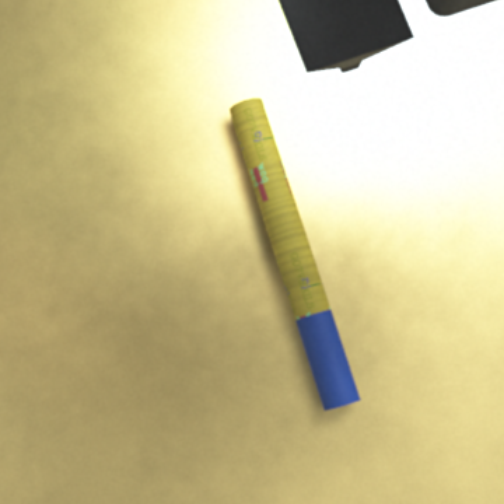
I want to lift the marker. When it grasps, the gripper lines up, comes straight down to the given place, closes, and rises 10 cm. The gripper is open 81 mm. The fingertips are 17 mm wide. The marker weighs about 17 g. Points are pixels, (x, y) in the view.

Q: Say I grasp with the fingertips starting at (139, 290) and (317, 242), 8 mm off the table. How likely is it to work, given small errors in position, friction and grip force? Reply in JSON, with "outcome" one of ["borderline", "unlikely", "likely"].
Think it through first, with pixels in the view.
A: Way in: clear.
The fingers overlap it by 8 mm from their tips.
Width at the pads: 15 mm
Once gripped, the pads press on it head-on.
Weight: about 17 g
Center of mass: (292, 250), 1 mm horizontally from the middle of where it's gripped
The pads can hold that.
Answer: {"outcome": "likely"}
